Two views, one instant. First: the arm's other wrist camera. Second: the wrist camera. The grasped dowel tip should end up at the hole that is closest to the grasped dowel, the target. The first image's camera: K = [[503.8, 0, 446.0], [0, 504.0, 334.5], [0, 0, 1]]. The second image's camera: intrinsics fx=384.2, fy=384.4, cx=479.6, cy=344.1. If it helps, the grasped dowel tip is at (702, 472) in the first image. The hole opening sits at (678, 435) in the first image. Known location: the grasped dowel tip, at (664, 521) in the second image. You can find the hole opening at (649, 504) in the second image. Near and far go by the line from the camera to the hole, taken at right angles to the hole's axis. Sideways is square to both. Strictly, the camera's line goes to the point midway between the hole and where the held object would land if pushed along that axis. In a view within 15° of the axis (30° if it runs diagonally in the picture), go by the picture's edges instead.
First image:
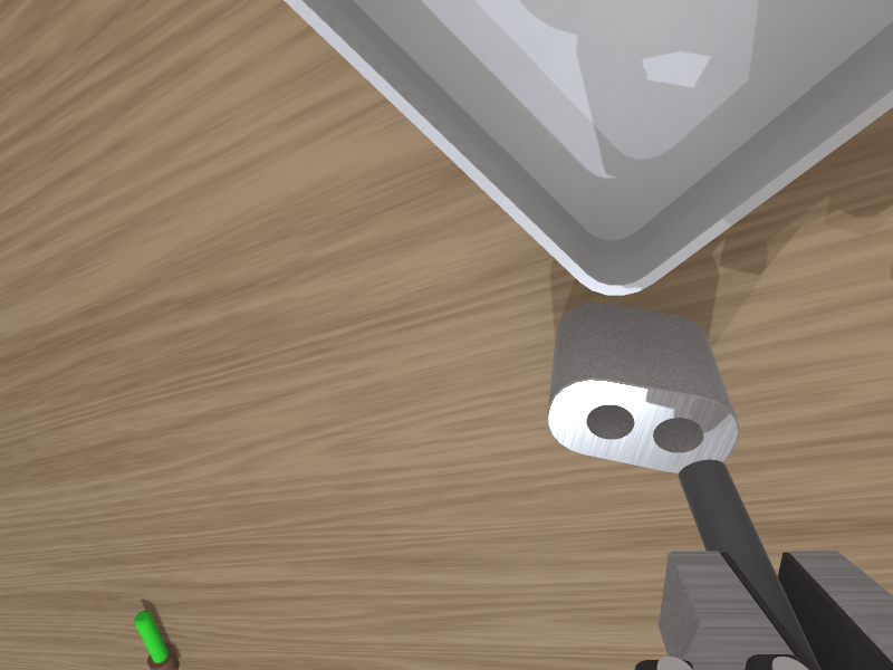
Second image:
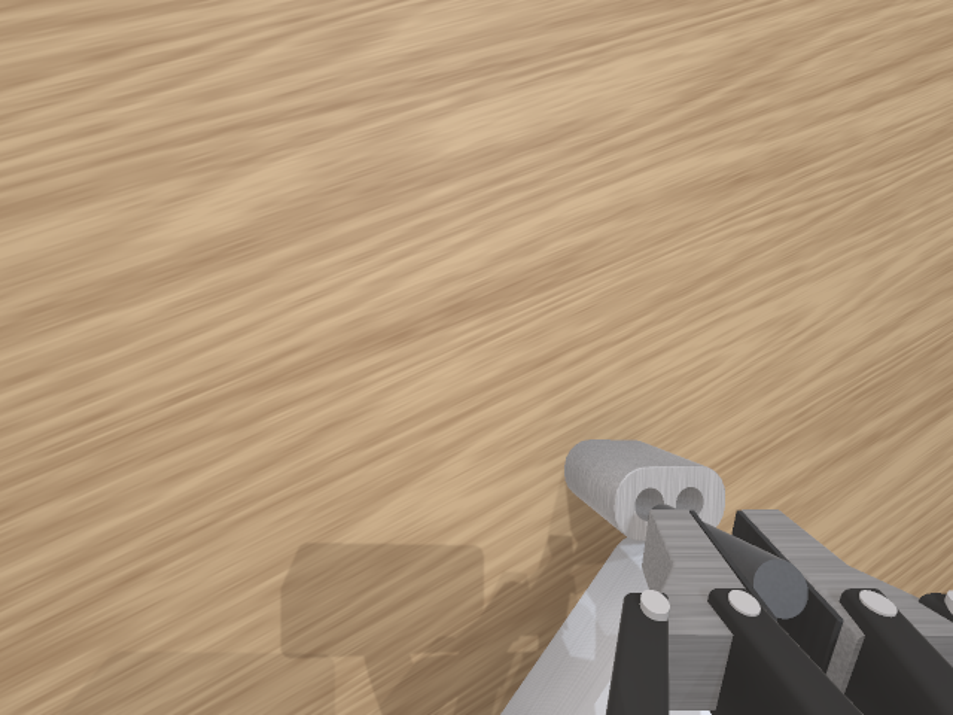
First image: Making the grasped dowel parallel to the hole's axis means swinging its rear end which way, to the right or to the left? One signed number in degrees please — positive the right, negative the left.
-8

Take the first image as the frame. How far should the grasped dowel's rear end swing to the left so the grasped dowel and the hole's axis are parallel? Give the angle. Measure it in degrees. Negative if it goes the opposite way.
8

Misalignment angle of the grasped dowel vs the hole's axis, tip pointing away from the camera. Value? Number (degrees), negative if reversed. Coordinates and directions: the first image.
-15

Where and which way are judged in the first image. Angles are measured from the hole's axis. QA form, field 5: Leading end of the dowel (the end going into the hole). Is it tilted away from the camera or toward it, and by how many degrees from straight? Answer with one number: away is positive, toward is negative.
-15°
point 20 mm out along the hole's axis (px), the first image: (692, 501)
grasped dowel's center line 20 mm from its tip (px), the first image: (740, 564)
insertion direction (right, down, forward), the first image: [0.23, -0.52, 0.82]
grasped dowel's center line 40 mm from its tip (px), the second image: (755, 573)
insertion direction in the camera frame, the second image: [-0.22, 0.00, 0.98]
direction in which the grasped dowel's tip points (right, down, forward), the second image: [0.01, 0.18, 0.98]
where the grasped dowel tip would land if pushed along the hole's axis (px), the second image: (640, 506)
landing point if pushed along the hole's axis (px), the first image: (693, 437)
